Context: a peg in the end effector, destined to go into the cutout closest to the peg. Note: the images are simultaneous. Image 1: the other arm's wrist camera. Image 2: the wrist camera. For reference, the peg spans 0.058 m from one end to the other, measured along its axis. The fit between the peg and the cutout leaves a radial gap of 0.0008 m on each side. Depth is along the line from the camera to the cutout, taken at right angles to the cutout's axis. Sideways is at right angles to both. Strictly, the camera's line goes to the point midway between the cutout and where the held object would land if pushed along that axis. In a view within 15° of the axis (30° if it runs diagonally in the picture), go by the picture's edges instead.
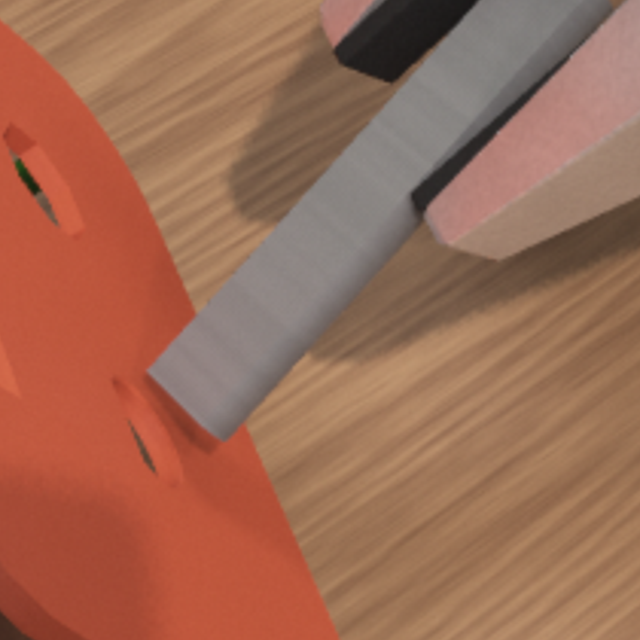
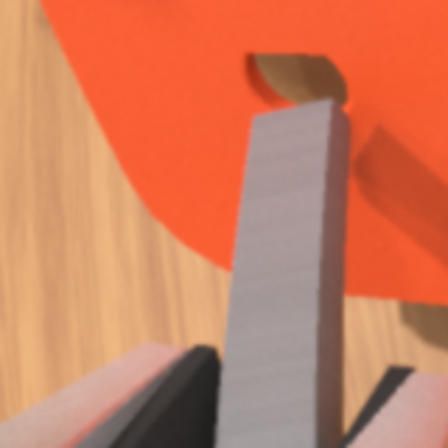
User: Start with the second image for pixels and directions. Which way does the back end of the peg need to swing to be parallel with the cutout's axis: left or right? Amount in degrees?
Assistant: 14 degrees left
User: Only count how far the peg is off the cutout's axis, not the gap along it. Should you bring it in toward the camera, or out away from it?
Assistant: In toward the camera
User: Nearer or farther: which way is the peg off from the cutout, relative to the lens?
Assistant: Farther
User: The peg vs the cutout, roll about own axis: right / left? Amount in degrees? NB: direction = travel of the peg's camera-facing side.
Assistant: 1 degree left
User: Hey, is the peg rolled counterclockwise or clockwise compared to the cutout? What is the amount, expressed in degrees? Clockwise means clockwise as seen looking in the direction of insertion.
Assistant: 1 degree counterclockwise
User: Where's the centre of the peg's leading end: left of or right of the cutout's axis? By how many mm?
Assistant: 3 mm right
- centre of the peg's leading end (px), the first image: [186, 406]
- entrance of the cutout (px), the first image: [147, 432]
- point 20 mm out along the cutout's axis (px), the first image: [314, 330]
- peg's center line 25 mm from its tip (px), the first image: [352, 222]
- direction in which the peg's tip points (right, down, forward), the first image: [-0.67, 0.74, 0.02]
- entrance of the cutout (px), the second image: [295, 84]
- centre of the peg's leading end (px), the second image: [301, 129]
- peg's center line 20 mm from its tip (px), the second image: [289, 271]
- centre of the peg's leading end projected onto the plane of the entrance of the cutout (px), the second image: [316, 103]
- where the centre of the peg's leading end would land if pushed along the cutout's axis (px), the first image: [153, 426]
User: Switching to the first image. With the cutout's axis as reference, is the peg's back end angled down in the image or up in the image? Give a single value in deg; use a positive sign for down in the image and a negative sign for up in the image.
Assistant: -17
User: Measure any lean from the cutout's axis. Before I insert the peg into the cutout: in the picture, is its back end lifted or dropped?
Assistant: Lifted
